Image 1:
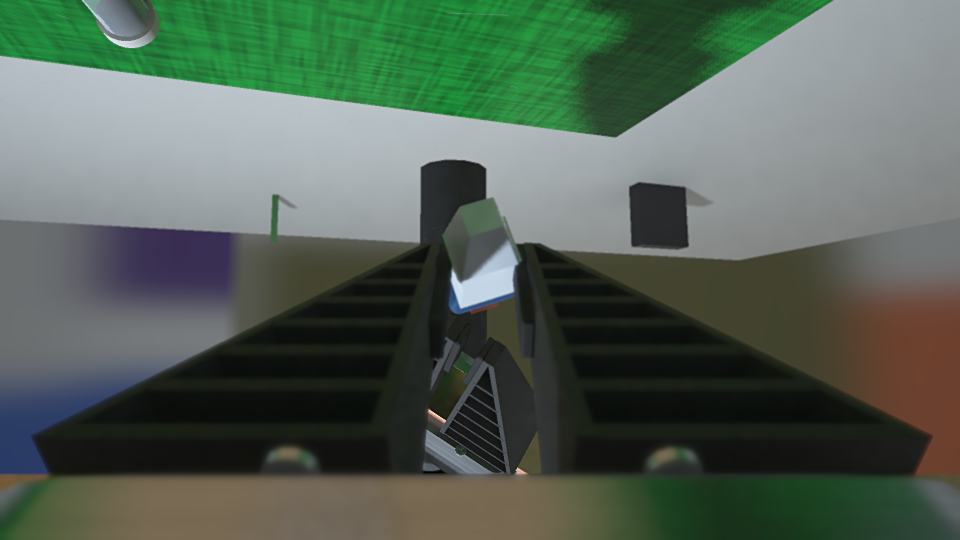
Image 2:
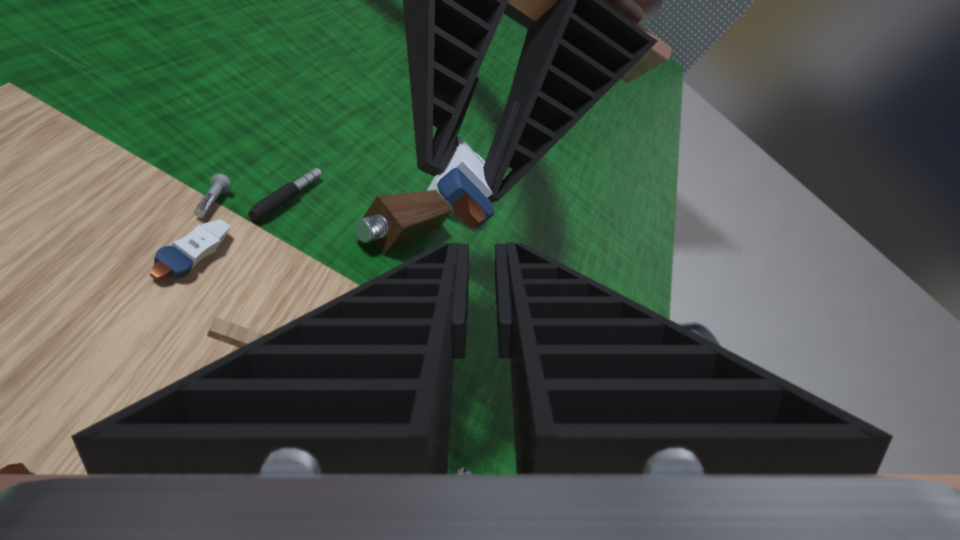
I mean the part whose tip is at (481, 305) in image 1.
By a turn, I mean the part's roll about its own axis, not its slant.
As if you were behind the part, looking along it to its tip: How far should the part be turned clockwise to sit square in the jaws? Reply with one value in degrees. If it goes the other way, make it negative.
+18
